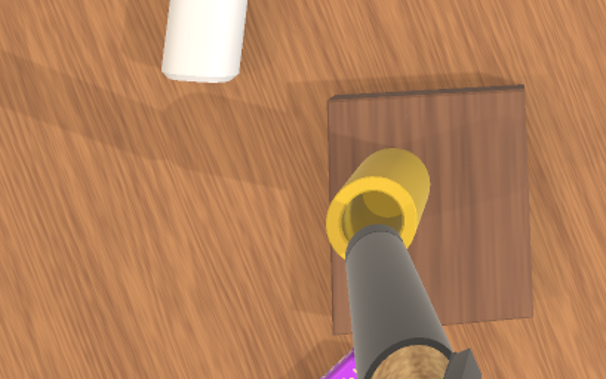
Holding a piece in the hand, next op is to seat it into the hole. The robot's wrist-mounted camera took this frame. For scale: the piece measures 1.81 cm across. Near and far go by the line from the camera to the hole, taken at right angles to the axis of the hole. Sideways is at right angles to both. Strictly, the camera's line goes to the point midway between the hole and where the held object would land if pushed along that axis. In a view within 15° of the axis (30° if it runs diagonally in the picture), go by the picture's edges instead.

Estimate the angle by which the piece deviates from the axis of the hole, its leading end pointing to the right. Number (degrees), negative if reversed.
-8
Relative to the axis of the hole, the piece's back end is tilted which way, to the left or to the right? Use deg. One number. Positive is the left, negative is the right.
-8
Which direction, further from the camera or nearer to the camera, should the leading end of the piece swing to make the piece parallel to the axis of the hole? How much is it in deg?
11° nearer
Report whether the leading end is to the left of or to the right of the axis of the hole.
right
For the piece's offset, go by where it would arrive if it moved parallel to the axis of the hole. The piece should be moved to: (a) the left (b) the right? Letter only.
a
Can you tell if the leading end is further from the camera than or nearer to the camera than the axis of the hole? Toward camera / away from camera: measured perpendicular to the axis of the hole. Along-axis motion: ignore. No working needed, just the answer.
further
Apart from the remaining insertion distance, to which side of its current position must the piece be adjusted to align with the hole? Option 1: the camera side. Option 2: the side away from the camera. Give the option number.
1
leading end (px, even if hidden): (374, 253)
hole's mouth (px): (371, 222)
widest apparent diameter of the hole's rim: 63 px
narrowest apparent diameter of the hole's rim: 59 px
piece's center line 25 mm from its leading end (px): (380, 272)
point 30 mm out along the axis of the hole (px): (354, 252)
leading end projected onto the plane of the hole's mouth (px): (381, 240)
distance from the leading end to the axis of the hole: 6.9 mm
